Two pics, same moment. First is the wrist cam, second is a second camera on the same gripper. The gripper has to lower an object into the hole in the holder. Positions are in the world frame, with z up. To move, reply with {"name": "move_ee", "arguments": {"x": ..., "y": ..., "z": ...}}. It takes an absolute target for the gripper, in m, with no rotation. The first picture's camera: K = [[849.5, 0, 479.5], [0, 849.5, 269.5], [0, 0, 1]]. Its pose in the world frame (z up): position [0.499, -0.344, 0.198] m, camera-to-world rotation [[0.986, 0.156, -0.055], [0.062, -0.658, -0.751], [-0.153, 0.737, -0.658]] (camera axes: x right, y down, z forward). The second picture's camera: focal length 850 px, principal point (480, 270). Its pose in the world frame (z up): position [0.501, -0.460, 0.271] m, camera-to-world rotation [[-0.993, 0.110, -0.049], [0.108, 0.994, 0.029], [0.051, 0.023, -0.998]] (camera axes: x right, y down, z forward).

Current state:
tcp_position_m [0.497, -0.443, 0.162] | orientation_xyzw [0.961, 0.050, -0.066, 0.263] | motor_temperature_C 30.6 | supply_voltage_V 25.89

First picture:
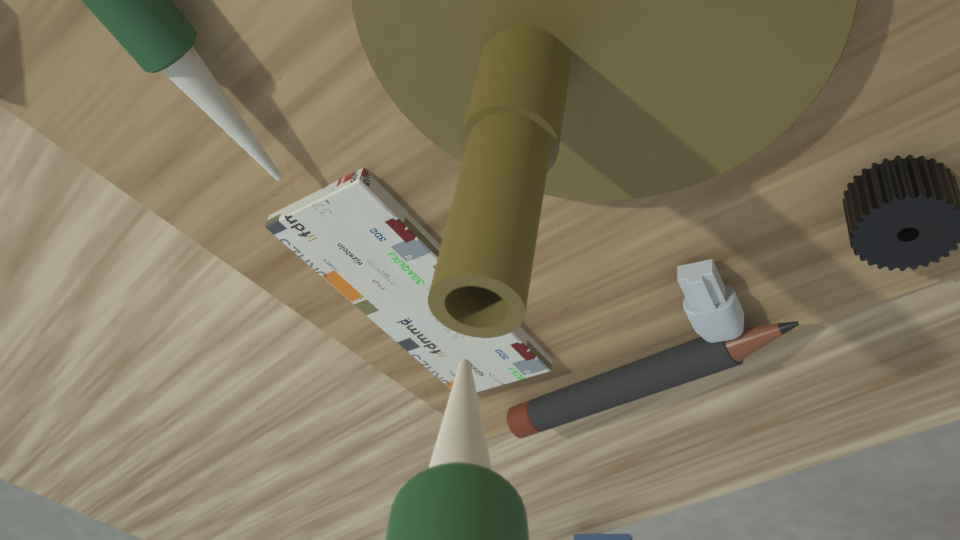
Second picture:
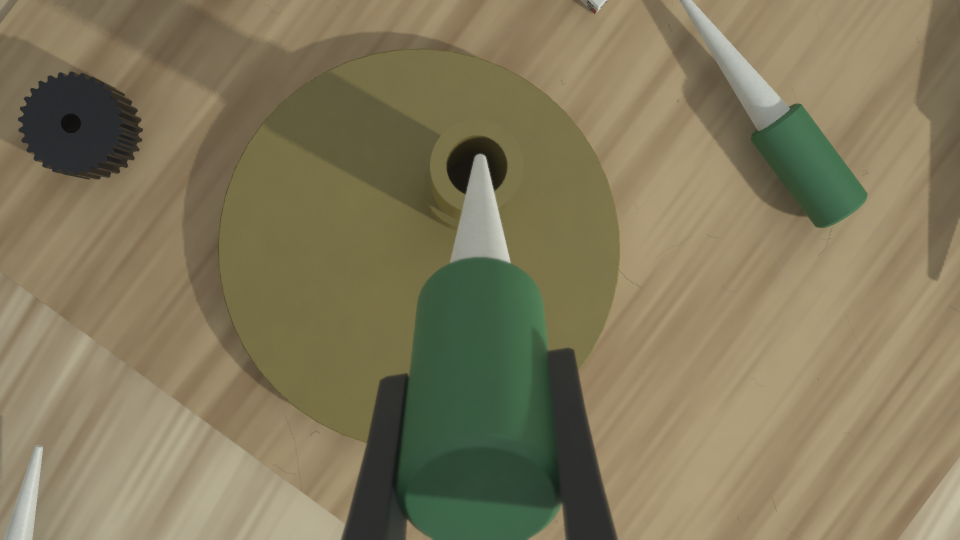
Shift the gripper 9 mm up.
{"name": "move_ee", "arguments": {"x": 0.497, "y": -0.443, "z": 0.171}}
